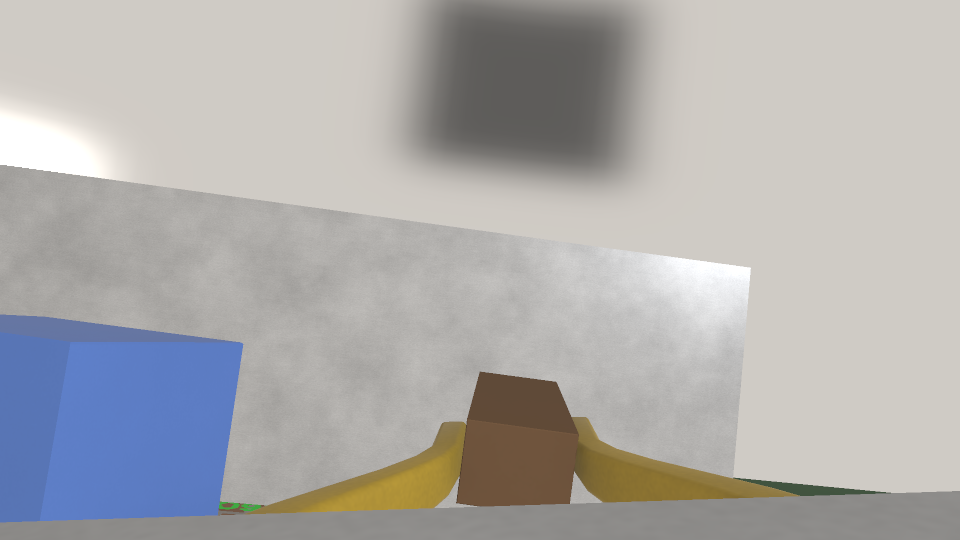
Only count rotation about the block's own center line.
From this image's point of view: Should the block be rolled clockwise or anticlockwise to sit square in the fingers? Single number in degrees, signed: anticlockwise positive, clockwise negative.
9.9

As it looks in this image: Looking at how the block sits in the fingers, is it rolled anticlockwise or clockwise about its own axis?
clockwise

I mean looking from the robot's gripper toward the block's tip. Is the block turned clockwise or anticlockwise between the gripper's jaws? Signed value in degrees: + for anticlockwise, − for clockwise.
-9.9

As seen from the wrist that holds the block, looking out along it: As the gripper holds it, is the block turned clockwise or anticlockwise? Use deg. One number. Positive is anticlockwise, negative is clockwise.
-9.9

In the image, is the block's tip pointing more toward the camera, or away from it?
away
